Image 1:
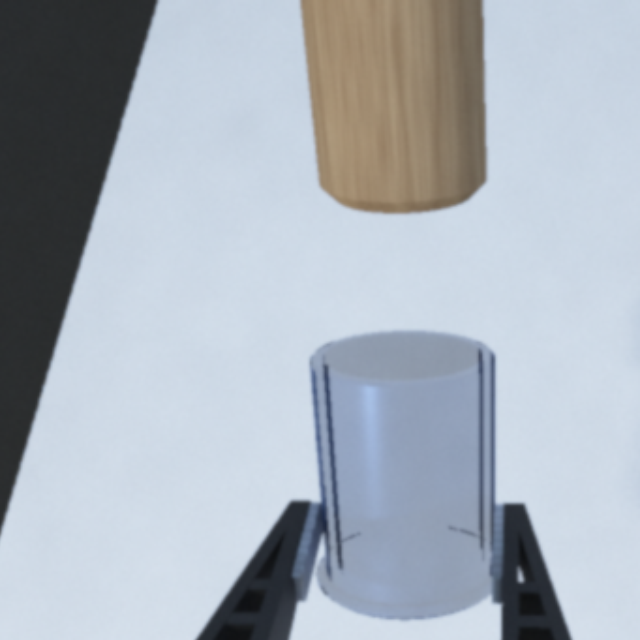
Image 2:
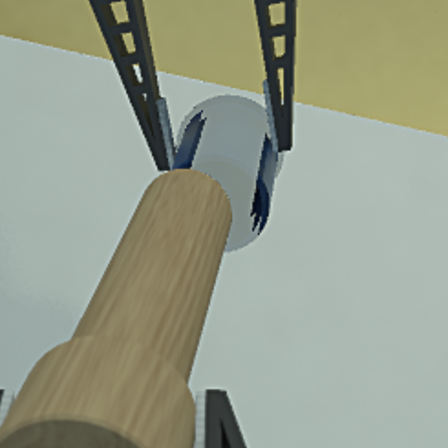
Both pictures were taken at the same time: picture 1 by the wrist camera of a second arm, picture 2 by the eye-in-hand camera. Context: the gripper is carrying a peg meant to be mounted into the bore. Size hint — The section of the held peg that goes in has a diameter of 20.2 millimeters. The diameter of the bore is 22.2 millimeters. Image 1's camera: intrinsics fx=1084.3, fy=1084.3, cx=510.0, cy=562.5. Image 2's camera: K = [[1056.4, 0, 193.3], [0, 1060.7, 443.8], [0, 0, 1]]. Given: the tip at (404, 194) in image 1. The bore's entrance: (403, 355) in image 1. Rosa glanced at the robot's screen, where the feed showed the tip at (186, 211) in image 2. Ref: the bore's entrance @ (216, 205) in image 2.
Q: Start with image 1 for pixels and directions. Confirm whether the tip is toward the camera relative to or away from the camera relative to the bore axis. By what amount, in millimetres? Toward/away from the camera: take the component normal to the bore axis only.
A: toward, 9.8 mm
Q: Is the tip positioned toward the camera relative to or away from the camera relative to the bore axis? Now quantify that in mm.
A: toward, 9.8 mm
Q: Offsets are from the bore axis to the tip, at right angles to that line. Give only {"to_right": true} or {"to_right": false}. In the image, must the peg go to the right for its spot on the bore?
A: {"to_right": false}
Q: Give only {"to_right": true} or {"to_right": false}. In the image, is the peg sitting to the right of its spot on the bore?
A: {"to_right": true}
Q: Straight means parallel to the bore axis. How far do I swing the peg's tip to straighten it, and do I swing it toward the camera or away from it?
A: 5°, toward the camera
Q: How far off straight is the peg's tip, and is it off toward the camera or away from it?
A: 5°, away from the camera
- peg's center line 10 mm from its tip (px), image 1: (398, 106)
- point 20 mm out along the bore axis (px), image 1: (397, 205)
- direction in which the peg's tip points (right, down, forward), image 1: [0.01, 0.84, 0.55]
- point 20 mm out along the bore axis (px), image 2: (206, 244)
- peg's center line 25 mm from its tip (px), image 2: (169, 256)
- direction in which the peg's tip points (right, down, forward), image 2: [0.13, -0.53, 0.84]
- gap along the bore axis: 22.9 mm
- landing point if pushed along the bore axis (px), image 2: (199, 168)
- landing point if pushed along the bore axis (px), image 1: (411, 376)
